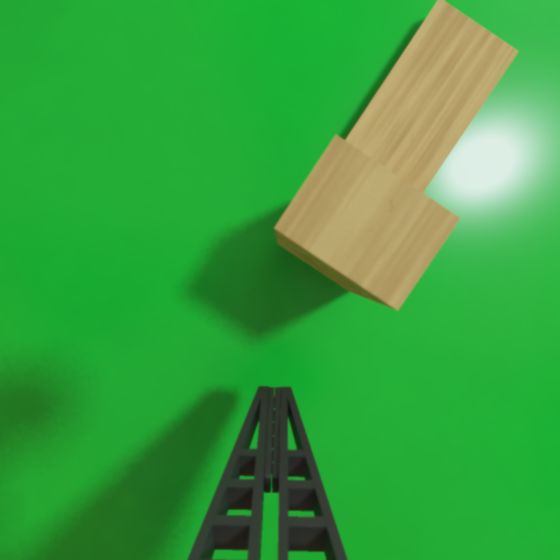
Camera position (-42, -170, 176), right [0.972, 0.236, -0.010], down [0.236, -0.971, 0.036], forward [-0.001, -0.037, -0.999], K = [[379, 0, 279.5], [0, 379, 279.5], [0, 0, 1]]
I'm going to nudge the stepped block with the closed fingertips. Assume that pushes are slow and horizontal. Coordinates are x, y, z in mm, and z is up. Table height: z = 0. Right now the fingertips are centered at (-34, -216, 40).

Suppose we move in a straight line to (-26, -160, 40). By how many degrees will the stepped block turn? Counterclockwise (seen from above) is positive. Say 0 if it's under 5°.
0

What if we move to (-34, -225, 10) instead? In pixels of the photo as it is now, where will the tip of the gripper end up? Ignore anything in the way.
(271, 390)

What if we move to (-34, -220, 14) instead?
(274, 382)

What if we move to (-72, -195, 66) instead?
(163, 325)
